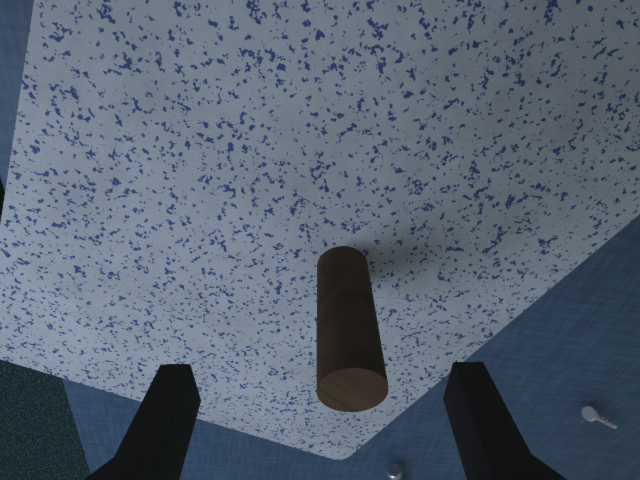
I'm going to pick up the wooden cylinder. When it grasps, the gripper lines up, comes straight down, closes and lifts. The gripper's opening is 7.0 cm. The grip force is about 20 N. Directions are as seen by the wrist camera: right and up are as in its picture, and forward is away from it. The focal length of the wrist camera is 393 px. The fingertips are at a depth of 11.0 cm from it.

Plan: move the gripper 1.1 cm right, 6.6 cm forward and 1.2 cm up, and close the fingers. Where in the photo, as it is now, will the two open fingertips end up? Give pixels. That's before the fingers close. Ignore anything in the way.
(267, 302) and (424, 301)

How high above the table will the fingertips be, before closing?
3.5 cm

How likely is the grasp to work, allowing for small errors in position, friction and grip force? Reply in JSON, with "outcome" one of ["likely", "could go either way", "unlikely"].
{"outcome": "likely"}
